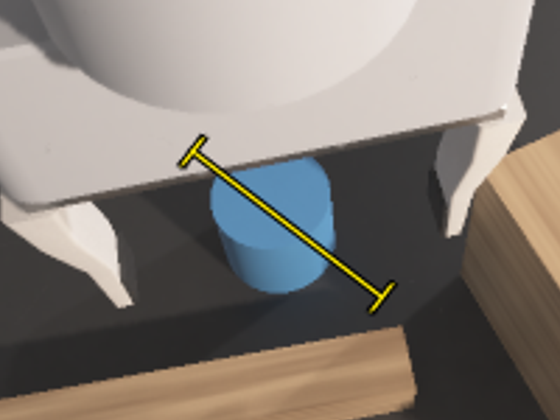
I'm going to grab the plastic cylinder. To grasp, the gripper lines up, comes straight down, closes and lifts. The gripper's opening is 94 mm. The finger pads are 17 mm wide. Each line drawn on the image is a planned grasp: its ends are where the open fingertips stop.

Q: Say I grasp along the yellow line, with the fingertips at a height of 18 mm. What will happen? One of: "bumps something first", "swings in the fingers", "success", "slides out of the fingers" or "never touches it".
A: success
